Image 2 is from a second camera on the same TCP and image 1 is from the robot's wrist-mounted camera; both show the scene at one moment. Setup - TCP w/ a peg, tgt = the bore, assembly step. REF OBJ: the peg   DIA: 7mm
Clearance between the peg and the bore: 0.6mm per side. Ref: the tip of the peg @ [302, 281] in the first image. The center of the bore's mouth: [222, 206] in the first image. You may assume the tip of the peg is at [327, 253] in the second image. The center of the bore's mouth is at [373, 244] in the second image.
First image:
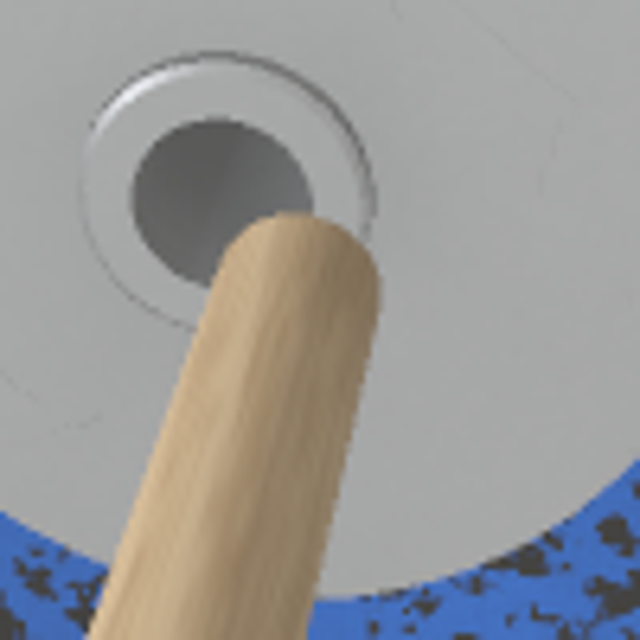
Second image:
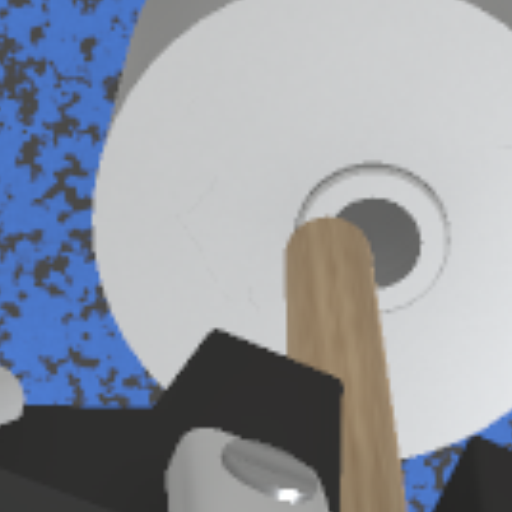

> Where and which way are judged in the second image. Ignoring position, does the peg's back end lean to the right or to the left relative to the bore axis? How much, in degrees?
0°
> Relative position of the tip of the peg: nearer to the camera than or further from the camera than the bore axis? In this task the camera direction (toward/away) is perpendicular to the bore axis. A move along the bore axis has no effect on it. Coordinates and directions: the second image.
Nearer
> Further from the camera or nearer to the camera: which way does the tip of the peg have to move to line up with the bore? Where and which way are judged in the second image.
Further
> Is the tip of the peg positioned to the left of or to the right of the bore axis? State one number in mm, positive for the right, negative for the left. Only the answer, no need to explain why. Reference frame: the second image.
-3.8
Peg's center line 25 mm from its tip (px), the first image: [213, 585]
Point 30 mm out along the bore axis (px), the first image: [96, 542]
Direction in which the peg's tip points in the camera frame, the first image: [0.08, -0.51, 0.86]
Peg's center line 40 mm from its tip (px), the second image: [347, 487]
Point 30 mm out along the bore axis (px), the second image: [395, 394]
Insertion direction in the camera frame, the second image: [-0.11, -0.49, 0.86]
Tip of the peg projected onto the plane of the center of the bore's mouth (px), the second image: [325, 222]
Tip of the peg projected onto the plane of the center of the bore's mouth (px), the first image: [322, 212]
